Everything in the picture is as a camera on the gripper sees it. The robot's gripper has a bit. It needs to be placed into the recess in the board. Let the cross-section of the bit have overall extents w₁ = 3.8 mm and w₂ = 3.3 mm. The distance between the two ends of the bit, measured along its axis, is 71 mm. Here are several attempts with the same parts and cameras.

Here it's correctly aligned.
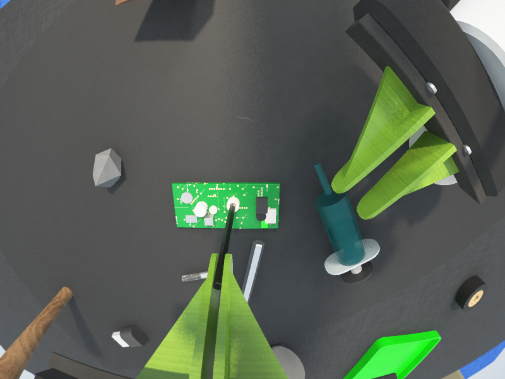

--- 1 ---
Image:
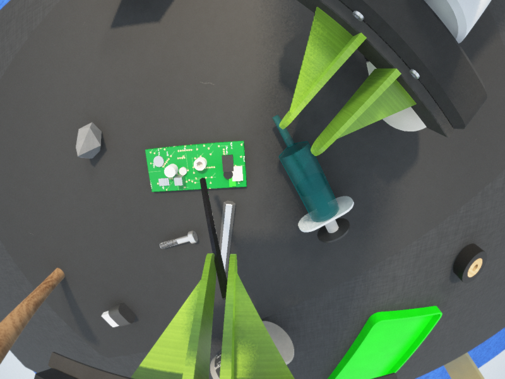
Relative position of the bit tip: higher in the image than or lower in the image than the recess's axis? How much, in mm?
lower, 3.9 mm
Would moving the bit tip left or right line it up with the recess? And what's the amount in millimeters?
left, 6.1 mm
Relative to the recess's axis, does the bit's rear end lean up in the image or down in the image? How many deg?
down, 22°
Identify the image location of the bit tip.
[202, 179]
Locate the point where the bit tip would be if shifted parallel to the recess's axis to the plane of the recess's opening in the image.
[209, 170]
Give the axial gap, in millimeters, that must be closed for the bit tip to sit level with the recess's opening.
21.4 mm
